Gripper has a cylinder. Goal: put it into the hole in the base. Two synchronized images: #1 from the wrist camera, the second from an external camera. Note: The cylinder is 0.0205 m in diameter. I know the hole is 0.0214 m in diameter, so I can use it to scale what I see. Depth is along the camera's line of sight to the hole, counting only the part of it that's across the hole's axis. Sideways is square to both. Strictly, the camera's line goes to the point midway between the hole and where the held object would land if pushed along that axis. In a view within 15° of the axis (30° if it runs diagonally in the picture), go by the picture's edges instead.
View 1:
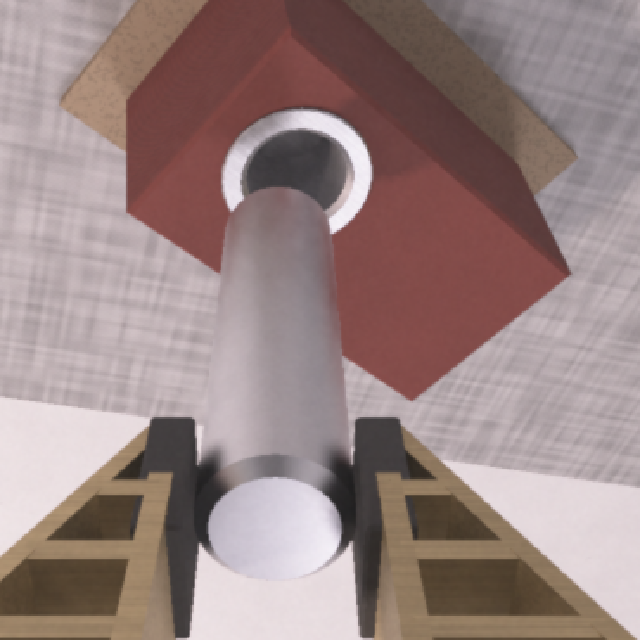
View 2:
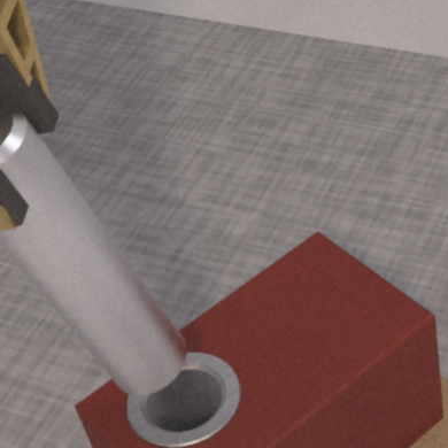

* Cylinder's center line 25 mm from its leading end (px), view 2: (111, 311)
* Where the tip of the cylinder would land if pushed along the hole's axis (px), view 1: (267, 173)

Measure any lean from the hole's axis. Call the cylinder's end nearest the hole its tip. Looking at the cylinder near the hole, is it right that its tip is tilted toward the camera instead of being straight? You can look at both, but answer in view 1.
No

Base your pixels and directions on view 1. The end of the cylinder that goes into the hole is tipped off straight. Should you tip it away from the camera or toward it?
toward

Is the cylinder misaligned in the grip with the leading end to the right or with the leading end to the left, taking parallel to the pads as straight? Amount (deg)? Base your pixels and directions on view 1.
0.0°
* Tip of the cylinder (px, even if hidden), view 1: (278, 233)
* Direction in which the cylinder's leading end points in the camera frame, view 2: [0.28, 0.65, 0.71]
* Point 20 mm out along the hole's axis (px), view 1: (308, 235)
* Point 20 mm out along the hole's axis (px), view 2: (168, 351)

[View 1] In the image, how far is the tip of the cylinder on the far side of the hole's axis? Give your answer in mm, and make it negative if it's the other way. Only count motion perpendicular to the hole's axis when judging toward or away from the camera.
-3.3

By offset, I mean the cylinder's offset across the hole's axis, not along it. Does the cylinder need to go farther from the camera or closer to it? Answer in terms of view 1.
Farther from the camera, by 3.3 mm.
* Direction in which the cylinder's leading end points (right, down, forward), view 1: [0.00, -0.59, 0.81]
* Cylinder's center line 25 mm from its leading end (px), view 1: (277, 292)
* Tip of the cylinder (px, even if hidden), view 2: (153, 364)

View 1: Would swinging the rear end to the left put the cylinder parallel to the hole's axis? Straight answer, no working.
No
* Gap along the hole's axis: 22.2 mm

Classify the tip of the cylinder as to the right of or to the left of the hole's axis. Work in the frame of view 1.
Left

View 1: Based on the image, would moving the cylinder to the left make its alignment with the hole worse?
Yes
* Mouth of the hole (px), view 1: (297, 181)
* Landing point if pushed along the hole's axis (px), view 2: (170, 415)
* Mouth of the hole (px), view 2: (183, 396)
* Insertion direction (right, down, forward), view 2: [0.09, 0.74, 0.67]

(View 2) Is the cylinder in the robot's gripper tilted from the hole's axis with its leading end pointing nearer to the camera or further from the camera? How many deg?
Further, 0.7°

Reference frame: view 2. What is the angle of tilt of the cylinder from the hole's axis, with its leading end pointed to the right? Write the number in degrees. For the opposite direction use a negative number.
12.0

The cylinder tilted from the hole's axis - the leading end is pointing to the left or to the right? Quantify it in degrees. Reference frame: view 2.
Right, 12.0°
